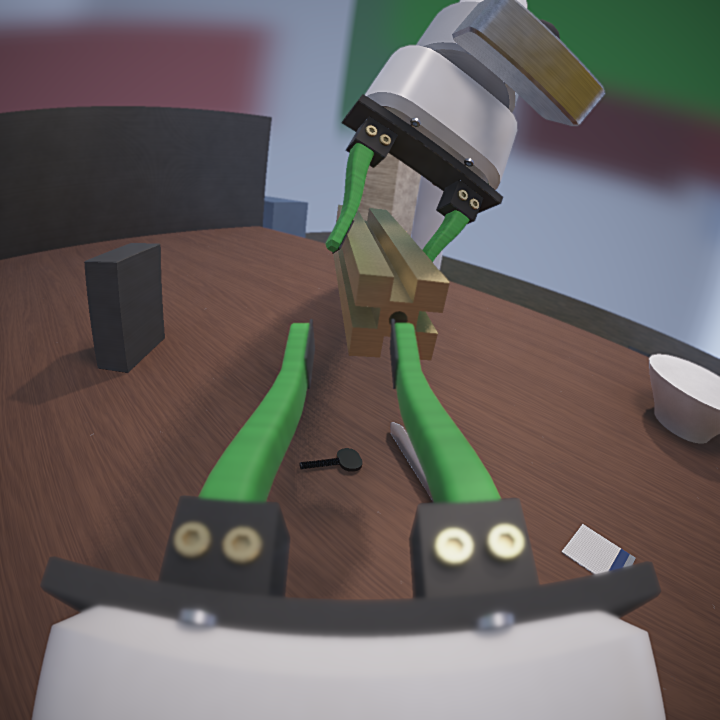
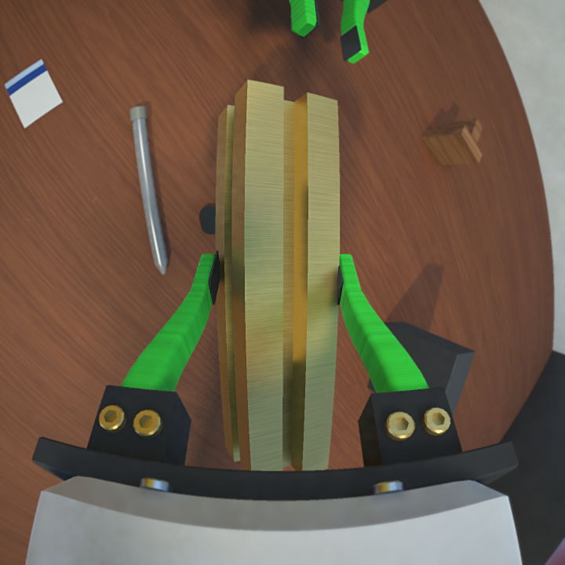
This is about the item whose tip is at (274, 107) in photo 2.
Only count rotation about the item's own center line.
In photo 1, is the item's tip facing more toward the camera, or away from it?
Toward

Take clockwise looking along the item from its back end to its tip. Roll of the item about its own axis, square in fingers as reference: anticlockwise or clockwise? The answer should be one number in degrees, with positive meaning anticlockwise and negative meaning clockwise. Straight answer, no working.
-26
